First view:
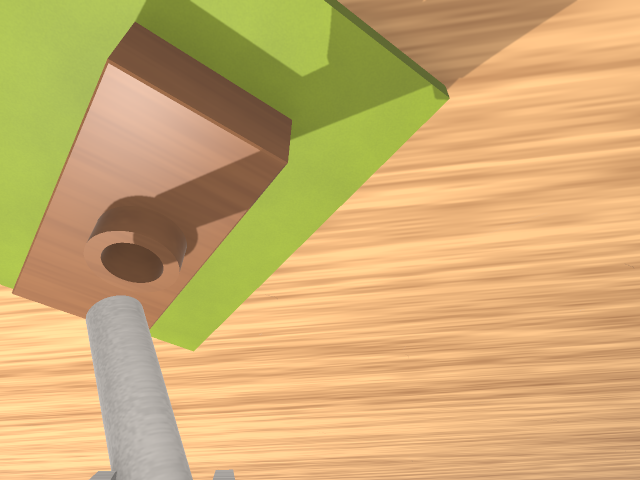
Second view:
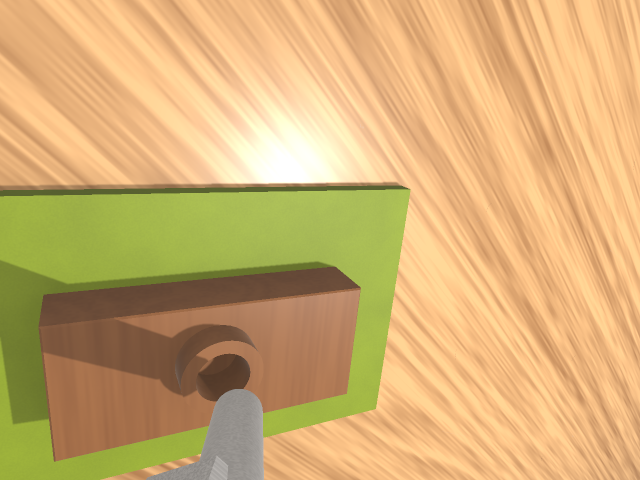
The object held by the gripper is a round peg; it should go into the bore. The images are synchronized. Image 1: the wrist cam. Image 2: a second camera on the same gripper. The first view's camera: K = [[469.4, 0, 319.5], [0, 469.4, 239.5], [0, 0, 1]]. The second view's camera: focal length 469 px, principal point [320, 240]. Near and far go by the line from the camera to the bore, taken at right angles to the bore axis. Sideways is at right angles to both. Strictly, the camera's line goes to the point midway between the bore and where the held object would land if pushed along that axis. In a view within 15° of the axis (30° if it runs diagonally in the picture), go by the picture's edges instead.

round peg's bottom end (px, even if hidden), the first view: [114, 311]
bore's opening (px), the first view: [132, 263]
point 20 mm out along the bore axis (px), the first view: [115, 308]
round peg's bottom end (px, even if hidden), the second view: [238, 411]
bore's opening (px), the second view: [223, 377]
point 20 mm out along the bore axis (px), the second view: [237, 409]
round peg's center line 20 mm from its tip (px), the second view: [235, 433]
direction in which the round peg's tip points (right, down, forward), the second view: [-0.13, 0.01, 0.99]
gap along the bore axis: 21 mm
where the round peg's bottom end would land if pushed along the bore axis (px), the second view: [223, 377]
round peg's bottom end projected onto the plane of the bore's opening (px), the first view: [132, 263]
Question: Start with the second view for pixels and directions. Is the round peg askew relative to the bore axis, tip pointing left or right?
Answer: right
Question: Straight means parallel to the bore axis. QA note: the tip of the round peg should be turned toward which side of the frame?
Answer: Left
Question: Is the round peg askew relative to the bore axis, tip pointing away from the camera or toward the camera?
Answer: away
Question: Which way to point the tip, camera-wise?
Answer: Toward the camera.
